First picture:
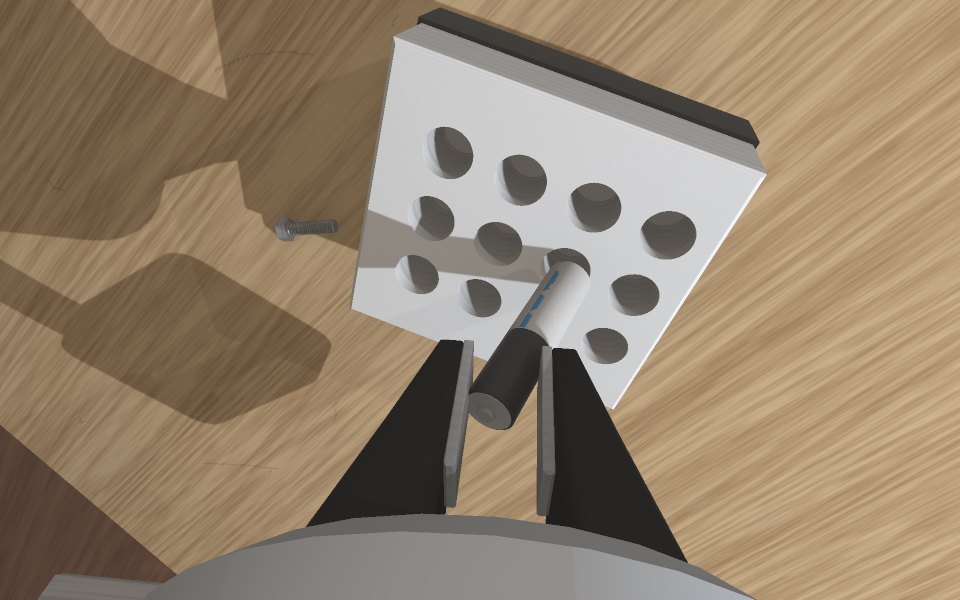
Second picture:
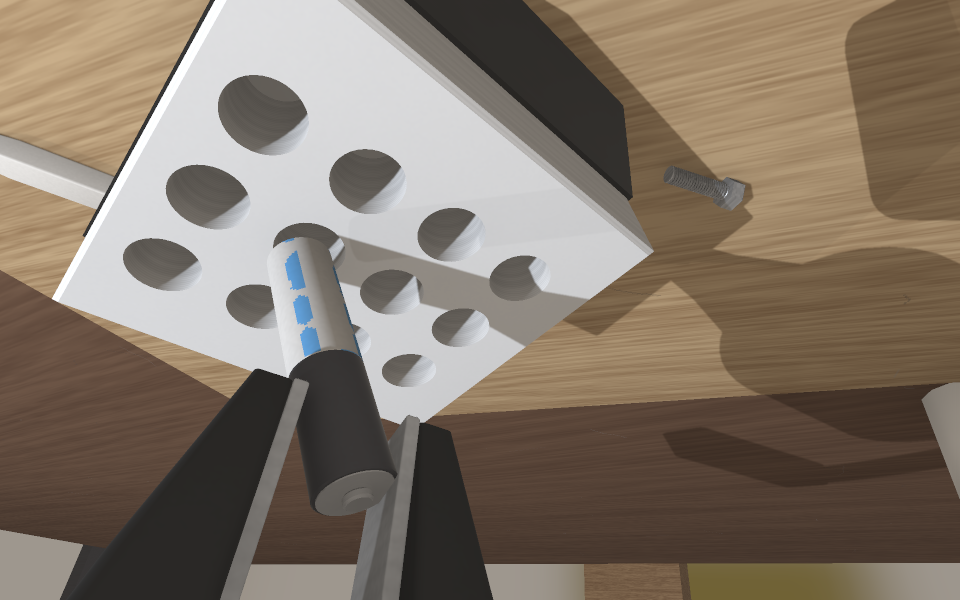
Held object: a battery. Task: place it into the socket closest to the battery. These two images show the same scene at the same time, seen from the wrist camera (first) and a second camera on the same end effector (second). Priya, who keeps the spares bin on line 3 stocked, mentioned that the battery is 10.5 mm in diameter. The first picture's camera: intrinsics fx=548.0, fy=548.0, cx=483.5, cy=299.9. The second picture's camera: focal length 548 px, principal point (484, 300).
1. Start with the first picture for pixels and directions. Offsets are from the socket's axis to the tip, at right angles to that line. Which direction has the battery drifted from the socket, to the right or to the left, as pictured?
It has drifted to the right.

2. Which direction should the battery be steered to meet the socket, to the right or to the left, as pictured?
It should be steered to the left.

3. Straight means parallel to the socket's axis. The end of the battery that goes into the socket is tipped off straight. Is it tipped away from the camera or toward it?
toward

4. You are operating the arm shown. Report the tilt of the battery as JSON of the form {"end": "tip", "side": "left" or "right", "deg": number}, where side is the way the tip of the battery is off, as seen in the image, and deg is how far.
{"end": "tip", "side": "right", "deg": 13}

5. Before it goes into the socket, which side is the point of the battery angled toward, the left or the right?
It's angled toward the right.

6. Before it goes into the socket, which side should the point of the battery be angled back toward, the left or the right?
It should be angled back toward the left.
